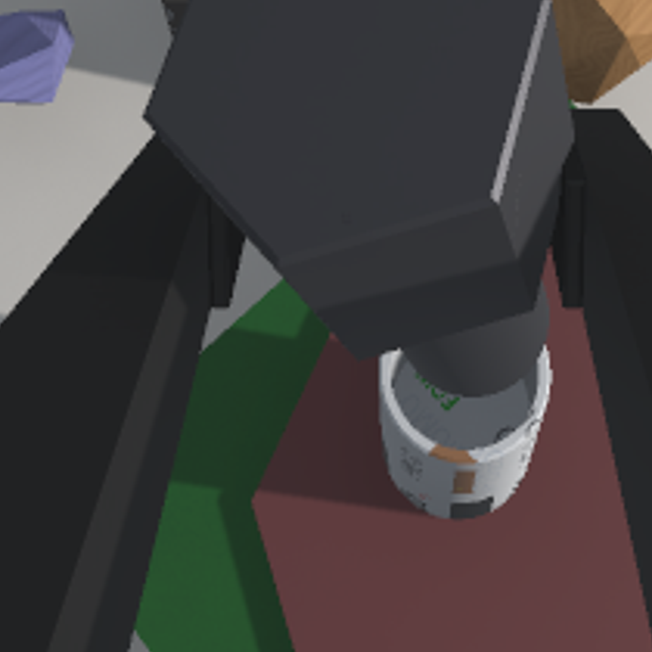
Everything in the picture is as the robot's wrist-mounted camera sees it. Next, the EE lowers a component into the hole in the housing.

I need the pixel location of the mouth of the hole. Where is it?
(464, 370)
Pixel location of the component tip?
(474, 319)
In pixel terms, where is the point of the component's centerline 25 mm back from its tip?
(446, 262)
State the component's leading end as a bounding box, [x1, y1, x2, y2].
[416, 260, 533, 381]
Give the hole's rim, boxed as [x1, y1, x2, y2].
[390, 295, 538, 449]
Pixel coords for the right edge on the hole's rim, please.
(538, 382)
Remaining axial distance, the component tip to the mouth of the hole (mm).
Hard to tell when looking along the axis: about 14 to 35 mm. A side view would settle it.
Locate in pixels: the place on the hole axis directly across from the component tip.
(470, 322)
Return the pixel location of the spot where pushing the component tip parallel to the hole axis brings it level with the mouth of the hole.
(468, 368)
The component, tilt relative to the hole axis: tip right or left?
right
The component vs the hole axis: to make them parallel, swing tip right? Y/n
no
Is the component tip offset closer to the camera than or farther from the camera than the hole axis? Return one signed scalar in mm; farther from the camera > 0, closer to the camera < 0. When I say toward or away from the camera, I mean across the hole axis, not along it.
0
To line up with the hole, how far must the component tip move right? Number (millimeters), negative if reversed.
0
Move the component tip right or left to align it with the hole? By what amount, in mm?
0 mm
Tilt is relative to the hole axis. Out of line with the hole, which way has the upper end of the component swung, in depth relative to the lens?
Toward the lens
